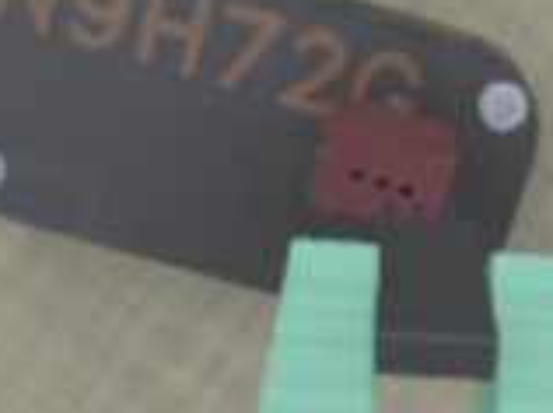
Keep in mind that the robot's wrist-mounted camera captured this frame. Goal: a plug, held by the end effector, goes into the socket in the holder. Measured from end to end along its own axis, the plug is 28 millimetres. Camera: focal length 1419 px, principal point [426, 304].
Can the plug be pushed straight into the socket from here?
No. Tilt the plug's rear end 2° left and 8° up in the image, pivoting on its tip. Turn it 12° clockwise, as seen from its rear end. Move the plug 3.5 mm left and 2.5 mm down in the image. Then push it straight in.
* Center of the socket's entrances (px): [381, 183]
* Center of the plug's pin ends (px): [419, 205]
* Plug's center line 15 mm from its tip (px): [427, 278]
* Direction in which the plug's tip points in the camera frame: [-0.05, -0.45, 0.89]
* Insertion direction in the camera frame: [-0.02, -0.32, 0.95]
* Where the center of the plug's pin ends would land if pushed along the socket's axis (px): [417, 159]
